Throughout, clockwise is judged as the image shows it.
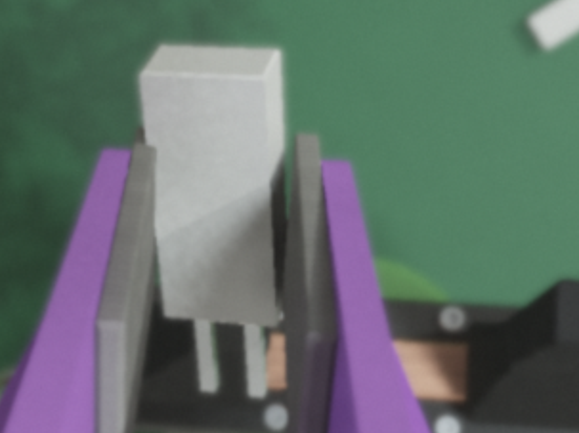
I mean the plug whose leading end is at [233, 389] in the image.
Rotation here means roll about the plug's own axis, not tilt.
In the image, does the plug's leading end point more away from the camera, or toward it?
away
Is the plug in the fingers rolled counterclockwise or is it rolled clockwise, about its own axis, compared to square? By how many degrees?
clockwise, 13°
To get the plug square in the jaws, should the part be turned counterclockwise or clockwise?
counterclockwise
